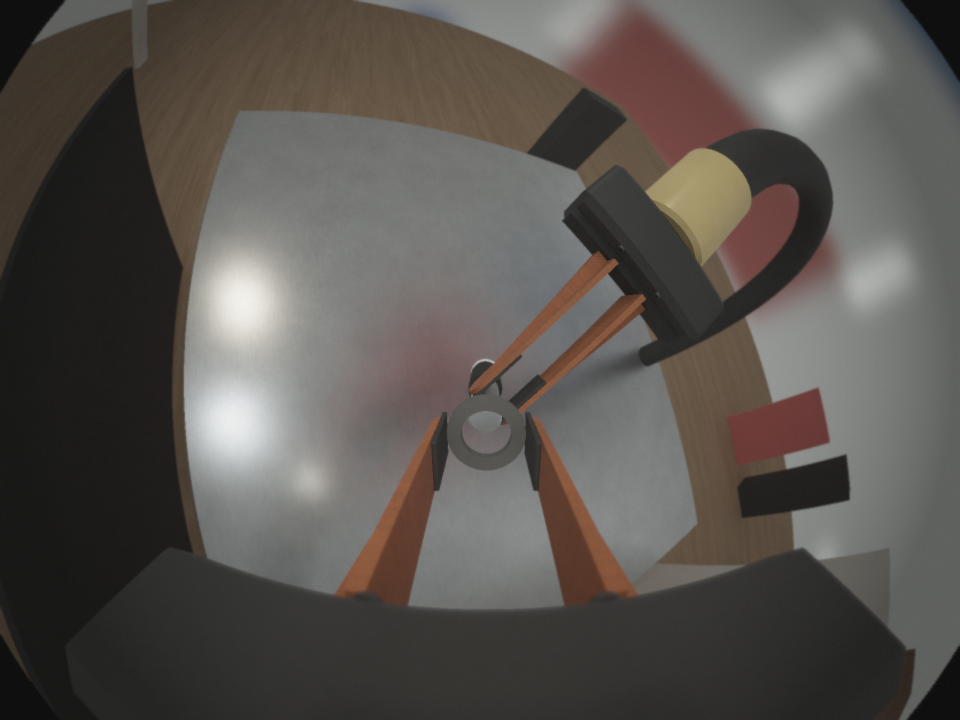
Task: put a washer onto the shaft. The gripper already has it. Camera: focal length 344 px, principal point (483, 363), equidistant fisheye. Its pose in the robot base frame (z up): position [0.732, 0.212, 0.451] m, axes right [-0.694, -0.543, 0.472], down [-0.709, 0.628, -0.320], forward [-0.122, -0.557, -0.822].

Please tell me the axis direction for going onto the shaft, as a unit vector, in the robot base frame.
[0.00, -0.66, -0.75]
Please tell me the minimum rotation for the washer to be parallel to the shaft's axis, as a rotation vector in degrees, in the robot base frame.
[0, -1, 1]
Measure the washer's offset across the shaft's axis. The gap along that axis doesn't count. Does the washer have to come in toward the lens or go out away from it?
out
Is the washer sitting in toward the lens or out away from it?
in
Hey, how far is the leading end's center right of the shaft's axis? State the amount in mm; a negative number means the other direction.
1
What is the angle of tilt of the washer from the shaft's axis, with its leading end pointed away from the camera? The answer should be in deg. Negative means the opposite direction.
1
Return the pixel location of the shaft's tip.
(485, 418)
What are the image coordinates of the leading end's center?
(486, 431)
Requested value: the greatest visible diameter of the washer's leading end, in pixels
77 px
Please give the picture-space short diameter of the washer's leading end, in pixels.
71 px
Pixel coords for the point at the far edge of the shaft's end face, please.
(485, 431)
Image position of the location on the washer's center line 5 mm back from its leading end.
(486, 435)
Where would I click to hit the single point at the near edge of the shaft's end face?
(485, 404)
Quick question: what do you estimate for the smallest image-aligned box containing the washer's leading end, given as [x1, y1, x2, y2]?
[448, 394, 524, 465]
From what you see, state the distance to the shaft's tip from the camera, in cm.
18.4 cm
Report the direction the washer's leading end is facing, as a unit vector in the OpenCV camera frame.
[0.03, -0.16, 0.99]
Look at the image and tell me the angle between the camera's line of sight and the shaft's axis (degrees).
19°
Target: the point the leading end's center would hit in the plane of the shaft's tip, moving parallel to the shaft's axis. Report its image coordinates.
(486, 415)
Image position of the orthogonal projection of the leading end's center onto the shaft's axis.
(484, 434)
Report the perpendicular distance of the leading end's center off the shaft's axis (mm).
2 mm
